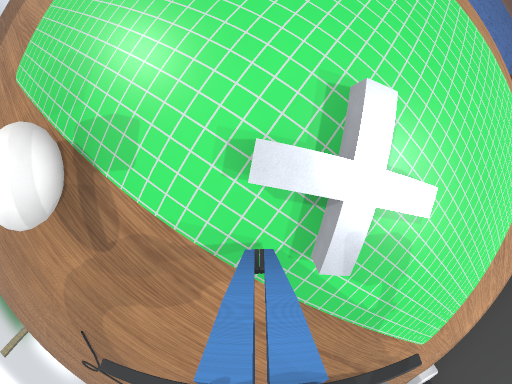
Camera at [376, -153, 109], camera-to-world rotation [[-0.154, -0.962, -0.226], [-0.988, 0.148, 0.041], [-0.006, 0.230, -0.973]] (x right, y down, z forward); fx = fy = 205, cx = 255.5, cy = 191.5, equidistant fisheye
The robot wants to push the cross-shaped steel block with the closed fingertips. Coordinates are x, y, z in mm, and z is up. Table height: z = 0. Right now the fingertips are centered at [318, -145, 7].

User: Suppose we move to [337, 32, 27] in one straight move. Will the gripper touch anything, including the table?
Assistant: No.
